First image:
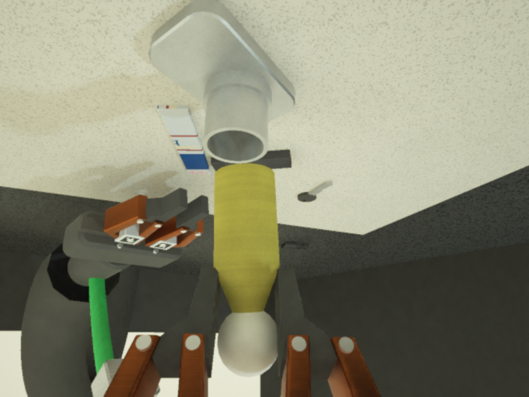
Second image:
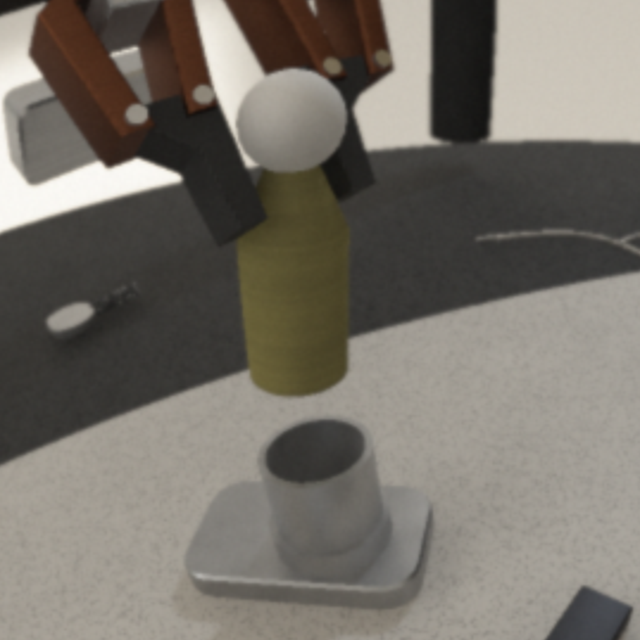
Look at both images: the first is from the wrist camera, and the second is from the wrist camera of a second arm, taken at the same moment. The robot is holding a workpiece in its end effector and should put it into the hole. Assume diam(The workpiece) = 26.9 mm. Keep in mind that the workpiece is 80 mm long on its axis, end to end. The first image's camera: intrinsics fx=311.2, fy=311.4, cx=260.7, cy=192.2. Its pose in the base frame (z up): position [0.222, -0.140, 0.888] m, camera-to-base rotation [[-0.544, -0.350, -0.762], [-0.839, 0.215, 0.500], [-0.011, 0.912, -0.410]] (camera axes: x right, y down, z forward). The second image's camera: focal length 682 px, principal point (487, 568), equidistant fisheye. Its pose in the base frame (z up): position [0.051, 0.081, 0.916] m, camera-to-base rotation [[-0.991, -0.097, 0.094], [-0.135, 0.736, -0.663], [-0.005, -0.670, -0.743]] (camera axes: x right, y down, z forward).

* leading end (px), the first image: (244, 174)
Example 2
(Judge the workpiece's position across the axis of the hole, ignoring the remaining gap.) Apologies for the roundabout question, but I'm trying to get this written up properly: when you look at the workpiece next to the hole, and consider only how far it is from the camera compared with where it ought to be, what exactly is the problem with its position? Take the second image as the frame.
It's too far from the camera
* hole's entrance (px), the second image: (314, 449)
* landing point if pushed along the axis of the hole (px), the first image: (246, 137)
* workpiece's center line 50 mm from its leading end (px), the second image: (291, 194)
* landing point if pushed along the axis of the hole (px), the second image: (311, 428)
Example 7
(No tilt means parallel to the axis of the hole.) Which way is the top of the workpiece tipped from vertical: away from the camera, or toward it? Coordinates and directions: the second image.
toward
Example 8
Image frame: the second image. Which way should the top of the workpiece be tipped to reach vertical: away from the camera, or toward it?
away
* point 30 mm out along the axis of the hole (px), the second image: (295, 355)
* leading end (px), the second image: (299, 369)
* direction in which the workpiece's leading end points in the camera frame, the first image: [-0.04, -0.95, 0.30]
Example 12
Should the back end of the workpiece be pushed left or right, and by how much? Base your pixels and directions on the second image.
Left, 6.0°
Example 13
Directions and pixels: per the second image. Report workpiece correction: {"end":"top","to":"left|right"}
{"end":"top","to":"left"}
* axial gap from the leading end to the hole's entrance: 20.0 mm
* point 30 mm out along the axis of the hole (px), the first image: (232, 202)
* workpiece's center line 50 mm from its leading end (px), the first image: (247, 291)
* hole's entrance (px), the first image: (235, 147)
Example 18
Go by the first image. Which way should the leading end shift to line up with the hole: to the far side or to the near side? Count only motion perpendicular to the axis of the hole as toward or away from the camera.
far side
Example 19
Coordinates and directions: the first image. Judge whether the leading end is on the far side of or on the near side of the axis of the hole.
near side
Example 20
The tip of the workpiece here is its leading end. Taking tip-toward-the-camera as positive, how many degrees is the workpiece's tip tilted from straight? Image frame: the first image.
6.7 degrees
